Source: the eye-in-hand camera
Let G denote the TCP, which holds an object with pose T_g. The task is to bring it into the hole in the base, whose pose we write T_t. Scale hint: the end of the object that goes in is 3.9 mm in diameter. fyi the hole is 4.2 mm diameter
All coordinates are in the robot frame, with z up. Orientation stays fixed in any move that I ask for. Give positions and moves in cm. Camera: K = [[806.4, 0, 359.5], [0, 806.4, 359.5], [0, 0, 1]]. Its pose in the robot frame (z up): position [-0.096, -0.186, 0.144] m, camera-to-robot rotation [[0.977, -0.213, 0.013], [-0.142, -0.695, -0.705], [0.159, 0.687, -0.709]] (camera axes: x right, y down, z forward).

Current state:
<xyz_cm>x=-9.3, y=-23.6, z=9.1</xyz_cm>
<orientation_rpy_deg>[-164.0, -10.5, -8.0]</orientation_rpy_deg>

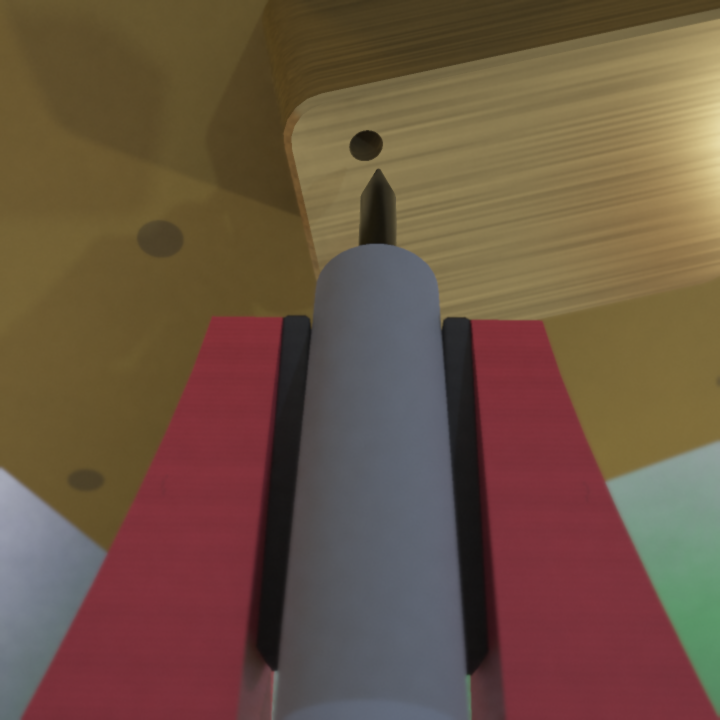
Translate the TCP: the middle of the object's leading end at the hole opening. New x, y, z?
x=-9.3, y=-23.8, z=8.2
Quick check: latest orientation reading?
[-164.0, -10.5, -8.0]
